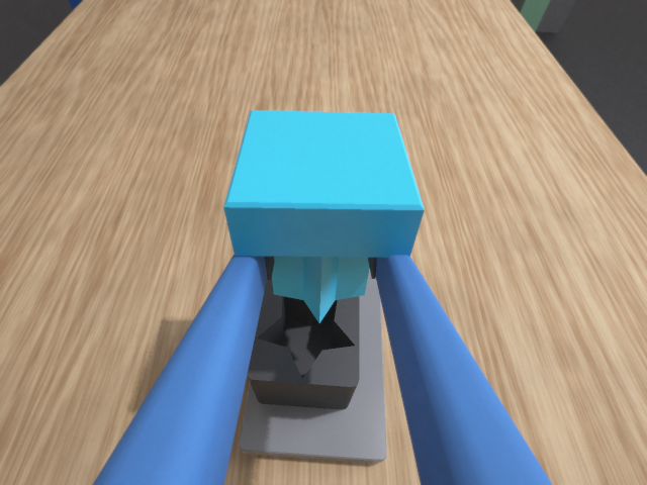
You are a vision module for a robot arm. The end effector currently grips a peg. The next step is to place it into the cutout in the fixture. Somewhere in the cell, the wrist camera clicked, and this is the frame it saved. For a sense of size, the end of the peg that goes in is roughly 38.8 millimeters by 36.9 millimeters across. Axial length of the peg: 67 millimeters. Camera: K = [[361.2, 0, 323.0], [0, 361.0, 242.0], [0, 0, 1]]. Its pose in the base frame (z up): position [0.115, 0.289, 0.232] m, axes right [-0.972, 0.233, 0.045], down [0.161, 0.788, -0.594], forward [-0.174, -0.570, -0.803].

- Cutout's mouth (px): (307,326)
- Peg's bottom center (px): (319,283)
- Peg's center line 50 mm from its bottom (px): (322,193)
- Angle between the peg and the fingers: 75.2 degrees
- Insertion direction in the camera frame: [-0.04, 0.59, 0.80]
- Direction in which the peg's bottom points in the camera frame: [-0.03, 0.69, 0.72]
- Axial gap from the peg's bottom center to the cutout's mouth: 33.3 mm
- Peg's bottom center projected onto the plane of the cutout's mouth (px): (316,315)
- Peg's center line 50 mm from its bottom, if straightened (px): (324,206)
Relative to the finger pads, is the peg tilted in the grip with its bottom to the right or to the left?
Left
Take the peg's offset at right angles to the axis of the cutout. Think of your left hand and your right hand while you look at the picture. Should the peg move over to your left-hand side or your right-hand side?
It should move over to the left-hand side.
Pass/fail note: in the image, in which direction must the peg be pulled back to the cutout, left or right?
Left
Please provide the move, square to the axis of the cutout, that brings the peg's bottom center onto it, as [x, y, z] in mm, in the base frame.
[6.1, 4.9, 0.0]
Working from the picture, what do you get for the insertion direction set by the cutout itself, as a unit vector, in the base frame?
[0.00, 0.00, -1.00]
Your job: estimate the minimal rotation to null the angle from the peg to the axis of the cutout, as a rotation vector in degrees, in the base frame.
[-7, 1, 0]
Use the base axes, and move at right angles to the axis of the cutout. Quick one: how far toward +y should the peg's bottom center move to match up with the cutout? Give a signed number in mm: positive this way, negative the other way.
4.9
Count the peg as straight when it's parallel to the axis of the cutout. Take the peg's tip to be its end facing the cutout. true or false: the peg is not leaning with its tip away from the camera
true
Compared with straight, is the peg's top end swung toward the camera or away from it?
The top end is swung away from the camera.
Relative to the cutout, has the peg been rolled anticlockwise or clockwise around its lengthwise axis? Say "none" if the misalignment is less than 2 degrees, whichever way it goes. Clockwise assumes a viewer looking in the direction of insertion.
Anticlockwise
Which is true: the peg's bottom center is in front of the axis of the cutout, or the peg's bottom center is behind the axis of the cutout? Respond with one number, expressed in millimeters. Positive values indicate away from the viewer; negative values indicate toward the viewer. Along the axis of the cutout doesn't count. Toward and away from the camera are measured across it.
6.3
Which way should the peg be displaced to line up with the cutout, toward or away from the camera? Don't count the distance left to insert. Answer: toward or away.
toward
